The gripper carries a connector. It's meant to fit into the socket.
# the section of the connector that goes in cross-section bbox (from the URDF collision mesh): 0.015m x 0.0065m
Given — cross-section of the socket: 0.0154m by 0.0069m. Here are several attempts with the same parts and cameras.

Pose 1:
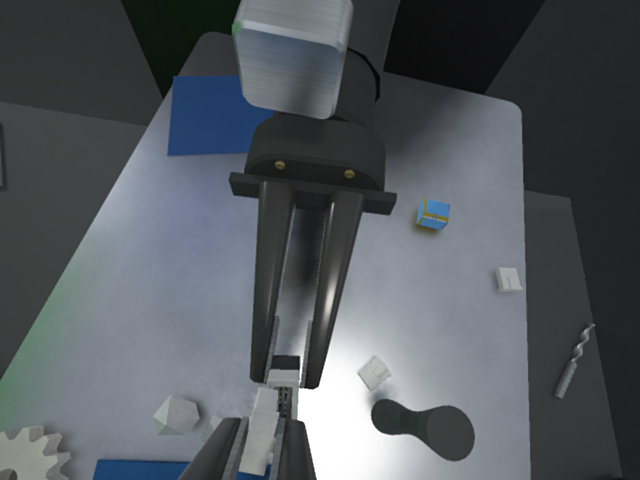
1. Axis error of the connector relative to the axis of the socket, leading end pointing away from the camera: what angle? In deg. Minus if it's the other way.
5
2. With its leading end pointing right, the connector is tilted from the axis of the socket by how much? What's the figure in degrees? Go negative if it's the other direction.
-3
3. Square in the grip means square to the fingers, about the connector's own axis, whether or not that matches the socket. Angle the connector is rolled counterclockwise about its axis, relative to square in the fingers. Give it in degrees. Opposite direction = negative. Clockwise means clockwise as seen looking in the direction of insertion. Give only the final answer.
-12
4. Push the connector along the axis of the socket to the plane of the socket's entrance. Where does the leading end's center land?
(267, 392)
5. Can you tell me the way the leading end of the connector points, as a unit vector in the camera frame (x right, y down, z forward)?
[-0.10, 0.03, 0.99]

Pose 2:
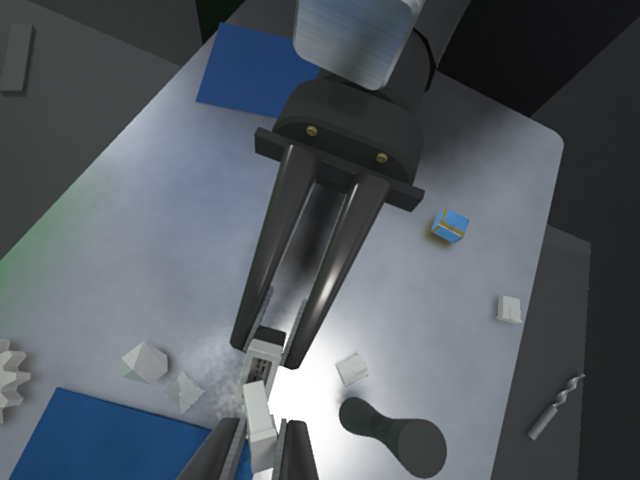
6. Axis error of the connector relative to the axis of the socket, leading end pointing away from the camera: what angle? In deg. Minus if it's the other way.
-20
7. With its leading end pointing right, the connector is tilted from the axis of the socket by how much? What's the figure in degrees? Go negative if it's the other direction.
-25
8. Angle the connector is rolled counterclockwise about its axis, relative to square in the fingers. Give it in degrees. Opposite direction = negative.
-2
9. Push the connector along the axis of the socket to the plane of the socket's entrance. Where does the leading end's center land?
(256, 386)
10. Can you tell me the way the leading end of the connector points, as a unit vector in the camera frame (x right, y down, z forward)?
[-0.32, -0.50, 0.80]

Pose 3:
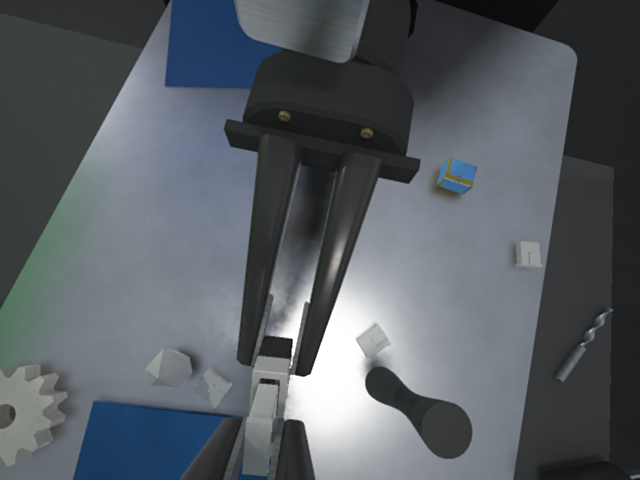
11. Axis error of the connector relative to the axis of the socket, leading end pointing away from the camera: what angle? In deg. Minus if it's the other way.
3
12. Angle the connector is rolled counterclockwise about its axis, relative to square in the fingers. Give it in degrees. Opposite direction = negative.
-3
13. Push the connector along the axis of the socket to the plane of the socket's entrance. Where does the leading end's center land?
(268, 398)
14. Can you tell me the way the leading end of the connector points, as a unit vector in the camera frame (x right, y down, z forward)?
[0.00, -0.19, 0.98]

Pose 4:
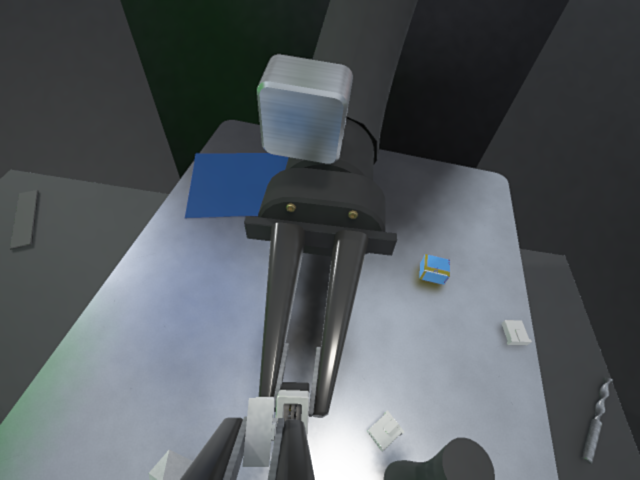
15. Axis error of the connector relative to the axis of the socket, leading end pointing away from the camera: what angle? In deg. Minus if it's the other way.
11
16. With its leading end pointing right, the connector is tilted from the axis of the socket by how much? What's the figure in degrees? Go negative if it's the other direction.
-1
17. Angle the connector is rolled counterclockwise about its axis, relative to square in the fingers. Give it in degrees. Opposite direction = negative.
0
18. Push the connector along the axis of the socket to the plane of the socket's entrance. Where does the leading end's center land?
(267, 410)
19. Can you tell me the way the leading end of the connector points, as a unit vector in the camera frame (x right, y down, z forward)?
[-0.09, 0.36, 0.93]

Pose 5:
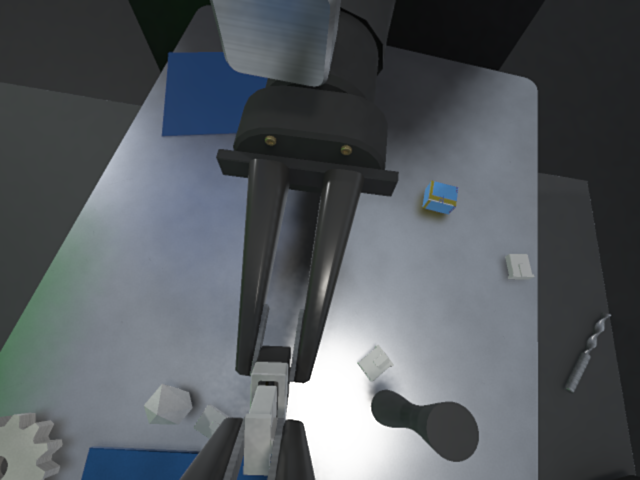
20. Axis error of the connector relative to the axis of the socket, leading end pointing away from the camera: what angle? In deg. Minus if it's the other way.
0
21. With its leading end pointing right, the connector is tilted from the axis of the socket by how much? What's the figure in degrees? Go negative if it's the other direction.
0
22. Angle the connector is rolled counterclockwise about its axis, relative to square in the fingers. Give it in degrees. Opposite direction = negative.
0
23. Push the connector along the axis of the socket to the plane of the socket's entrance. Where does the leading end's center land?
(267, 402)
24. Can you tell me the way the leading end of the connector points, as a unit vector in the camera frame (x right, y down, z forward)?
[-0.02, -0.09, 1.00]

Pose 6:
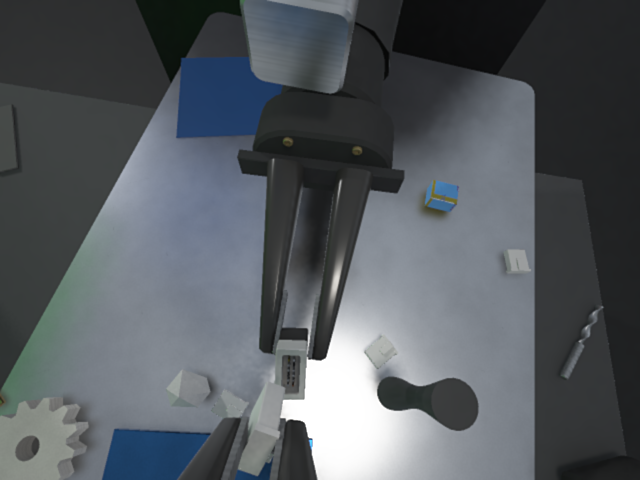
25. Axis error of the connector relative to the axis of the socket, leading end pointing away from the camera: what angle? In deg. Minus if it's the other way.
-16
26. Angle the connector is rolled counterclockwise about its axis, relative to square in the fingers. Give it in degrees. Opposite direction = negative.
-21
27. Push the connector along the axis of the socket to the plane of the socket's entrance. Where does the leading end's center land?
(274, 374)
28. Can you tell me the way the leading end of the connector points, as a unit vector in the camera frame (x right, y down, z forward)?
[0.04, -0.35, 0.94]
